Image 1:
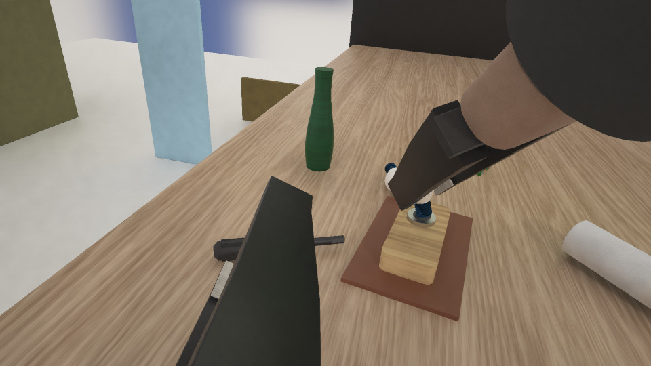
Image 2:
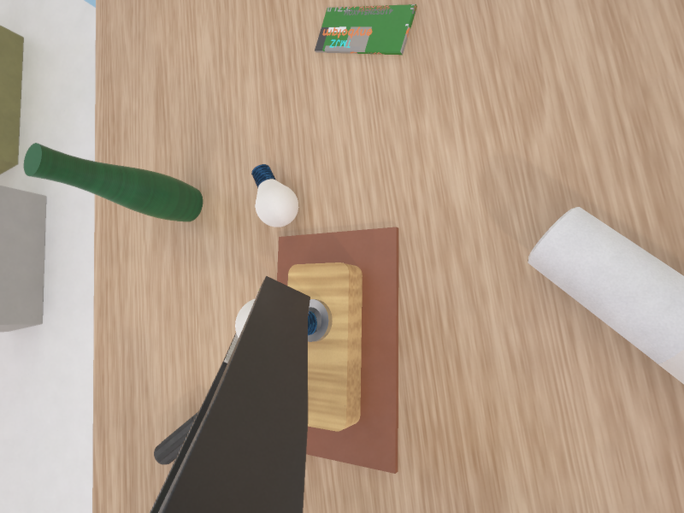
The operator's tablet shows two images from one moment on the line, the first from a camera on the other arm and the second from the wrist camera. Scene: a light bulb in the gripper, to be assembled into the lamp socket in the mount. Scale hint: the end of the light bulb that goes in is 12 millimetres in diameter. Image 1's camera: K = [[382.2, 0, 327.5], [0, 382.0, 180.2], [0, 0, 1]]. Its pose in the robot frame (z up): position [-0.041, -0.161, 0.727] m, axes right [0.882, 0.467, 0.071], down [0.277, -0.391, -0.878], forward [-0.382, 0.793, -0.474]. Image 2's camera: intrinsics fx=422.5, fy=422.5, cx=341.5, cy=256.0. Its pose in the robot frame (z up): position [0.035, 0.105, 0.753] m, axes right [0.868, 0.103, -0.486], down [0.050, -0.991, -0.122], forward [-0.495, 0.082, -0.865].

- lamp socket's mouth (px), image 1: [421, 215]
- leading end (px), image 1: [424, 214]
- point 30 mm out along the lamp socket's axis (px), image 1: [429, 180]
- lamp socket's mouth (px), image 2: [310, 320]
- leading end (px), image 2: [310, 323]
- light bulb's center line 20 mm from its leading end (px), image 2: [275, 324]
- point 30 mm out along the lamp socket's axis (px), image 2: [272, 320]
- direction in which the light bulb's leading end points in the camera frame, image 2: [0.74, 0.08, 0.67]
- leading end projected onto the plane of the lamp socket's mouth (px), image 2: [313, 322]
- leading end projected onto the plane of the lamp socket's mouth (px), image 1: [423, 216]

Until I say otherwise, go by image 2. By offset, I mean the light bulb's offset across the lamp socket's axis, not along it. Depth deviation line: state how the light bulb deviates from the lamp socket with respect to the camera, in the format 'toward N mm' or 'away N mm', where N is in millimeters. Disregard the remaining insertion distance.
toward 2 mm

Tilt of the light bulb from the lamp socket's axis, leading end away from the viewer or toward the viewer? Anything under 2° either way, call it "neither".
toward

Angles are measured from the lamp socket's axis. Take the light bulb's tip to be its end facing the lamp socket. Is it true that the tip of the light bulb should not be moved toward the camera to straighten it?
Yes
